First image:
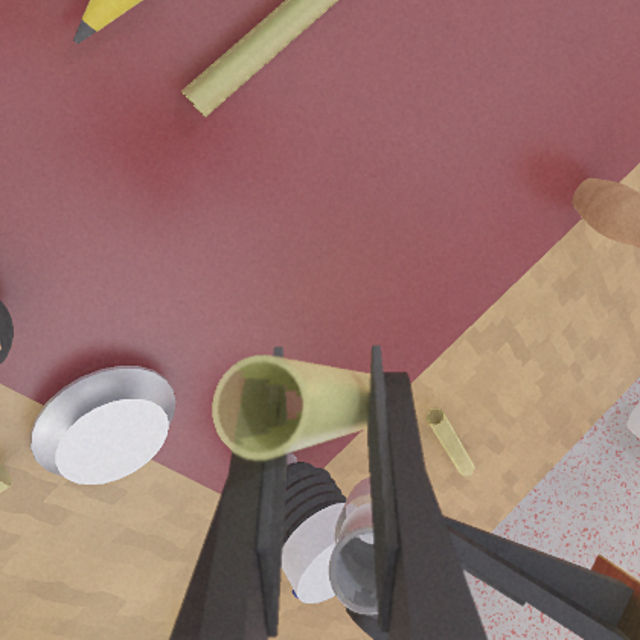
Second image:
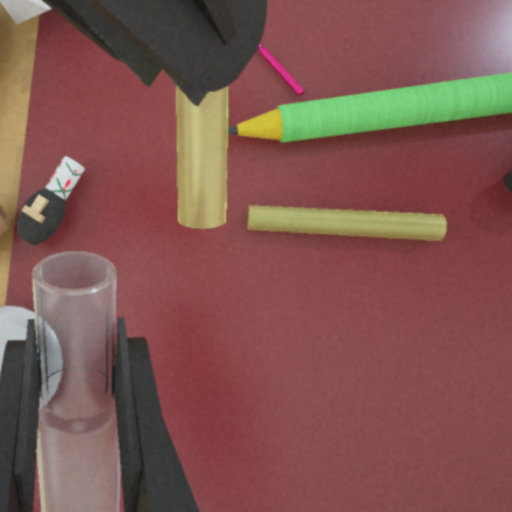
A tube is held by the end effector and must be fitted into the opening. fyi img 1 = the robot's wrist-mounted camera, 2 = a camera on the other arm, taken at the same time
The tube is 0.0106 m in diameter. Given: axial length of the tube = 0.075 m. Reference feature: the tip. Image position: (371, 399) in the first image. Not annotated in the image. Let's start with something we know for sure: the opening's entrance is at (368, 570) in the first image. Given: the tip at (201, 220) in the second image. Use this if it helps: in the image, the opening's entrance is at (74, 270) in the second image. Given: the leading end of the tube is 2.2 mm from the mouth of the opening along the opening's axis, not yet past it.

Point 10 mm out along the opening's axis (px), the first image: (366, 583)
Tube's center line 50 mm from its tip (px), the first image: (316, 403)
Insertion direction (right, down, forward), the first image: [0.03, 0.25, 0.97]
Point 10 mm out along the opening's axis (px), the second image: (73, 224)
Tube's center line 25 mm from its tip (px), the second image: (202, 108)
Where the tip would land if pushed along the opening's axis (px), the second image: (200, 229)
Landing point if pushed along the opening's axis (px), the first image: (371, 399)
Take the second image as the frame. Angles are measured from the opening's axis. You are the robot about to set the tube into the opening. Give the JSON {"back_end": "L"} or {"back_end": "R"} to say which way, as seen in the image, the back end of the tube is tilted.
{"back_end": "L"}
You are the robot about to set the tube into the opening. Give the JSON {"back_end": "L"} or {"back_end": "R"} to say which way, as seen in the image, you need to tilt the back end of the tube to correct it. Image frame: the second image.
{"back_end": "R"}
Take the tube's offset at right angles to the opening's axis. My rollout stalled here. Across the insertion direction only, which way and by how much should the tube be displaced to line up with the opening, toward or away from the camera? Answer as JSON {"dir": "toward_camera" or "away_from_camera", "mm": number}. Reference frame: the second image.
{"dir": "toward_camera", "mm": 20.9}
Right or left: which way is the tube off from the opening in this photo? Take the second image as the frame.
It's off to the right.
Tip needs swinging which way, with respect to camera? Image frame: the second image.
Away from the camera.
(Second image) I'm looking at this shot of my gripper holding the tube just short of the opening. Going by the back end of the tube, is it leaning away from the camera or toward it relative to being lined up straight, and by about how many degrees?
Away from the camera, 5.2°
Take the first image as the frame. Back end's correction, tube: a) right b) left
a
